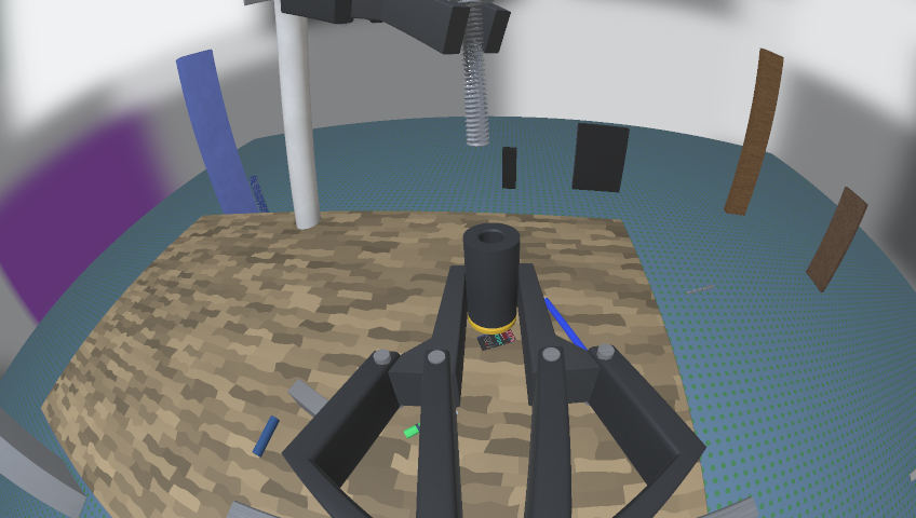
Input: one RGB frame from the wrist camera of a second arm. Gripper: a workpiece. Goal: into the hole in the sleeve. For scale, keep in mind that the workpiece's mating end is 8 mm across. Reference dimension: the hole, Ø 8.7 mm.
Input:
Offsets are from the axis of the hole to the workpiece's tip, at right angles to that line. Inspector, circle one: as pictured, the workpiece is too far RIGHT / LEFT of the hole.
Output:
Left
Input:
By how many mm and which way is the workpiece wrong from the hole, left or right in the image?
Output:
3.4 mm left
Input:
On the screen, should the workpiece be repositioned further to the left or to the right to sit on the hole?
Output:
It should be repositioned further to the right.
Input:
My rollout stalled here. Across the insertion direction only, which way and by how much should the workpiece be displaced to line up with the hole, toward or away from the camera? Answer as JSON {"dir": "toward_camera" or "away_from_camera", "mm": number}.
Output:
{"dir": "toward_camera", "mm": 12.1}
